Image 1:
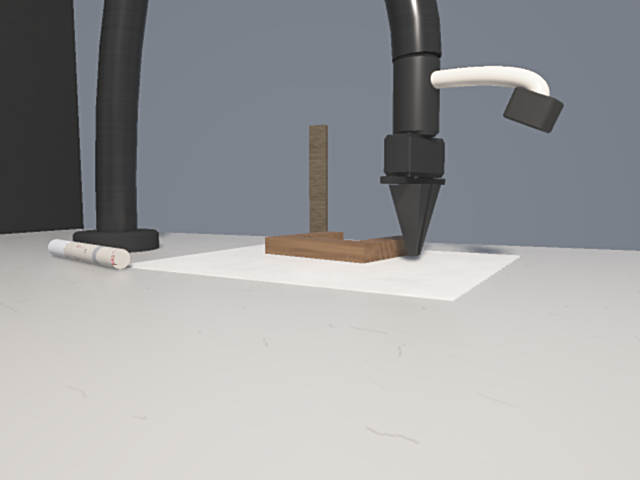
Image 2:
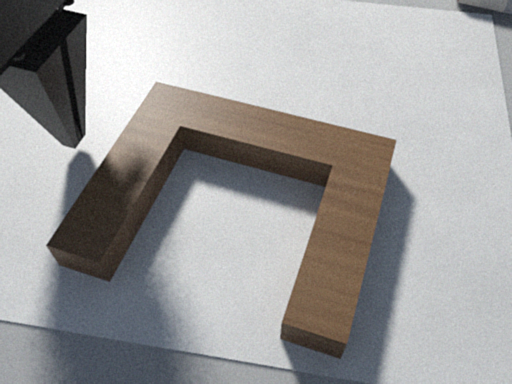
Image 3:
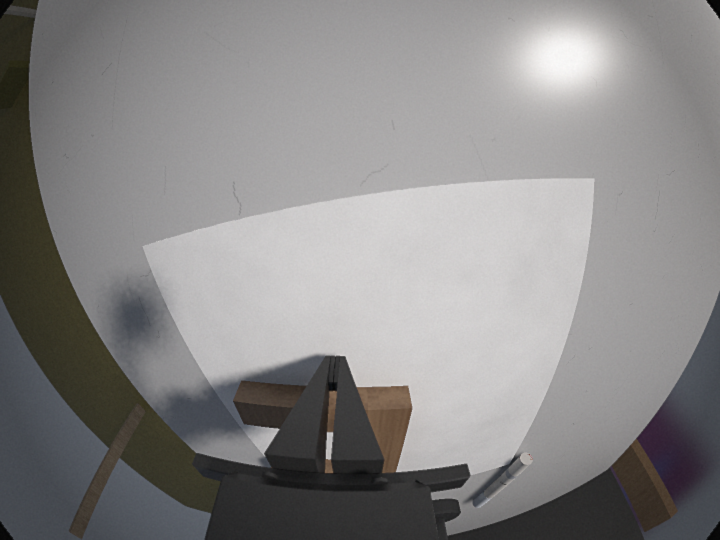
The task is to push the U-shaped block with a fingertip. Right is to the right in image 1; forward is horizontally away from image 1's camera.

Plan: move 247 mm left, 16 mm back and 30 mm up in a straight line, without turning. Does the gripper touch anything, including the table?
Yes
